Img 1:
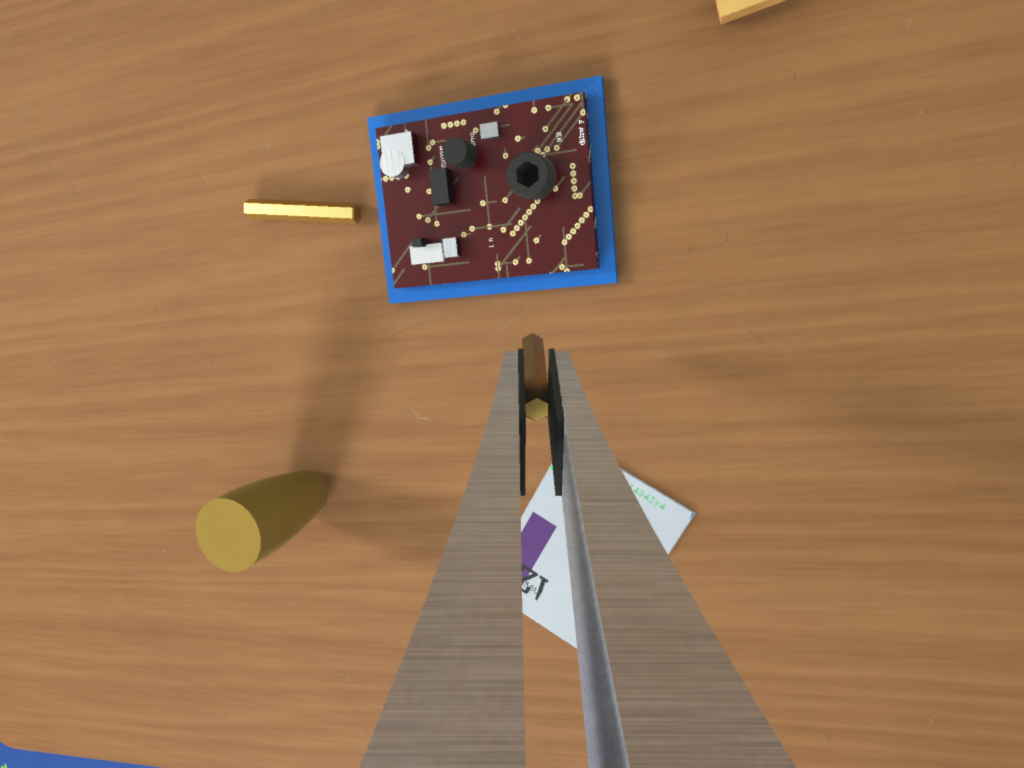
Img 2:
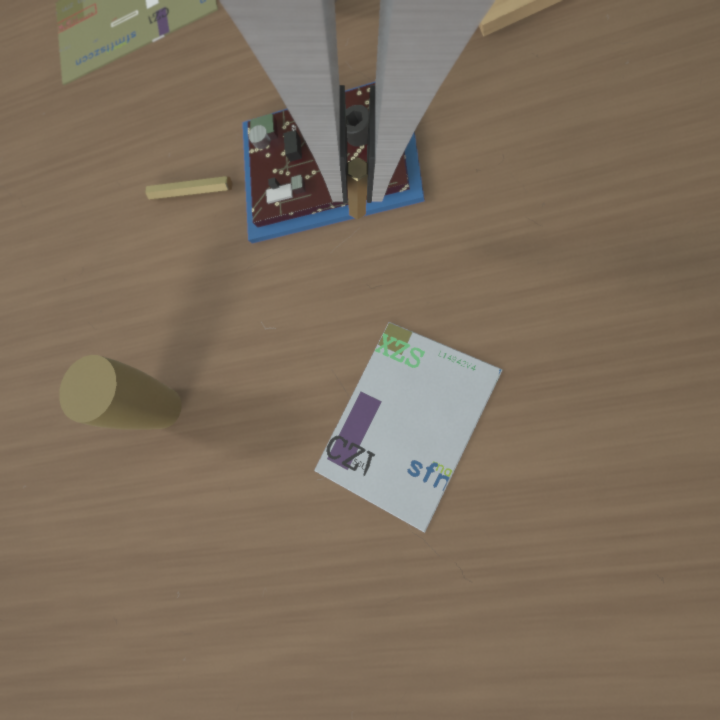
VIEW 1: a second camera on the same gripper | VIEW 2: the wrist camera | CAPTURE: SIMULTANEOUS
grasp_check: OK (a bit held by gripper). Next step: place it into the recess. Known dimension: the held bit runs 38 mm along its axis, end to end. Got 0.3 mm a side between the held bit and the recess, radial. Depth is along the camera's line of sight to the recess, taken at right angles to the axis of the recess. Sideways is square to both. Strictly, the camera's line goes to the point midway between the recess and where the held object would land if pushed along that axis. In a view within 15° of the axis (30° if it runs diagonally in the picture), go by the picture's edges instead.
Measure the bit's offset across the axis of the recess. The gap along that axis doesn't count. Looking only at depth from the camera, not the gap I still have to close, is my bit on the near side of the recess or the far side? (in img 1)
It's on the near side.

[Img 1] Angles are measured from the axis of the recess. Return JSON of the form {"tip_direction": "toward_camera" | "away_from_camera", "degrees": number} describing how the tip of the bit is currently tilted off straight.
{"tip_direction": "away_from_camera", "degrees": 17.1}

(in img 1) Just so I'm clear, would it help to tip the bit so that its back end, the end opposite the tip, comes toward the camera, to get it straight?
No

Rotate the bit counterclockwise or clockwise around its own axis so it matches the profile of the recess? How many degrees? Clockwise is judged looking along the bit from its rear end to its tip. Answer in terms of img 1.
counterclockwise, 7.7 degrees

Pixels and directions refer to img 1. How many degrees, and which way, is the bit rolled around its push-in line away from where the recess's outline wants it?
7.7° clockwise.

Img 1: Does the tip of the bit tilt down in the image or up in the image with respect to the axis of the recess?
up

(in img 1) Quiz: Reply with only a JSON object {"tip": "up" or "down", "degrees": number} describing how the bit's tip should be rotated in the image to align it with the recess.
{"tip": "down", "degrees": 13.6}

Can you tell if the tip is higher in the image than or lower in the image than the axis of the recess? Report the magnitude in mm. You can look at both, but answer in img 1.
lower, 42.7 mm

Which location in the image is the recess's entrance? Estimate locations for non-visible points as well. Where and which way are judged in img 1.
(527, 174)

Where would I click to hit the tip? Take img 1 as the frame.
(532, 343)

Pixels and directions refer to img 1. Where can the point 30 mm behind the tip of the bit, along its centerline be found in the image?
(535, 392)

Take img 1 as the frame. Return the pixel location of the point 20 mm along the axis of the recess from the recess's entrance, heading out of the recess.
(504, 164)

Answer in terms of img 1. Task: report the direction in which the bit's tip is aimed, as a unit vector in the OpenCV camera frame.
[0.00, -0.40, 0.92]

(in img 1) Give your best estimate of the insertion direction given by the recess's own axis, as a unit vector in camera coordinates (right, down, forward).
[0.29, -0.16, 0.94]

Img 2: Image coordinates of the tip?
(357, 210)

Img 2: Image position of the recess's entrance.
(354, 118)

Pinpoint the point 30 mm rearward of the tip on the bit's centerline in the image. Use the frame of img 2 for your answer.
(357, 179)

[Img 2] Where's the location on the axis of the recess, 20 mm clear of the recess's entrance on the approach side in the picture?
(336, 79)

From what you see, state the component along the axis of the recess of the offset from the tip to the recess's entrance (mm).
10.5 mm

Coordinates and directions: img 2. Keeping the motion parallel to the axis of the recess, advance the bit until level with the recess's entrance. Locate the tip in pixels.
(366, 225)

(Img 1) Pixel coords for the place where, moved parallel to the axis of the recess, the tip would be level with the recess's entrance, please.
(542, 339)

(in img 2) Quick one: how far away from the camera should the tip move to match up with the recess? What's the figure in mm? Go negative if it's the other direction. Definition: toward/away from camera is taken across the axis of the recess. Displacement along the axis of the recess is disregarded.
41.0
